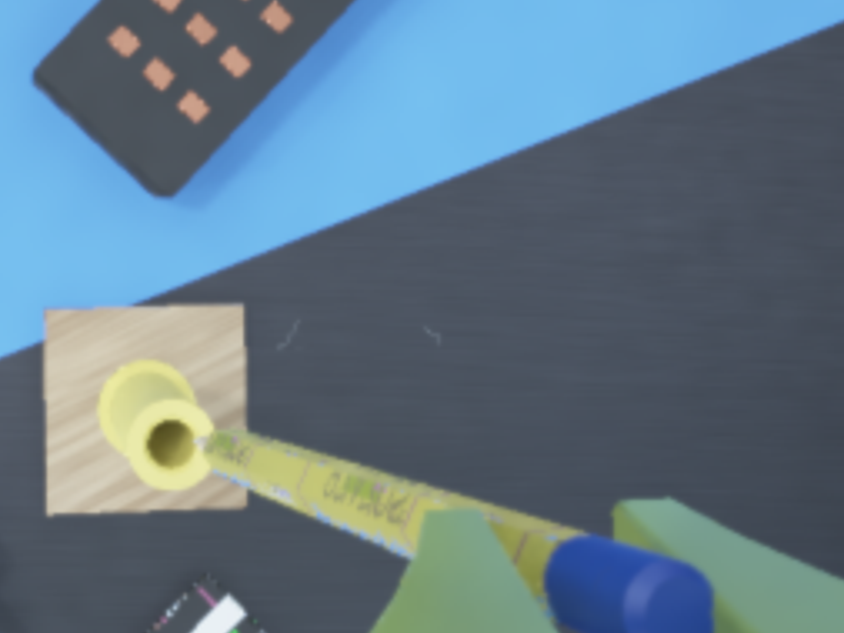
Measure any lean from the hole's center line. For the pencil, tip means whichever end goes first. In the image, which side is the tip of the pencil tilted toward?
Left
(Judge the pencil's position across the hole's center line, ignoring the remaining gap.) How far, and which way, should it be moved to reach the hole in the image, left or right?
2.9 mm left
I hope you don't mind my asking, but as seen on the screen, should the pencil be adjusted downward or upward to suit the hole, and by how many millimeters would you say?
Downward, 2.3 mm
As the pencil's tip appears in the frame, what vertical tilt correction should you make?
Tip tilted up
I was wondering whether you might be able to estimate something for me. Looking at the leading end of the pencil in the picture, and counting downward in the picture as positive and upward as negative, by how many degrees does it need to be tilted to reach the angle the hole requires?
-4.7°
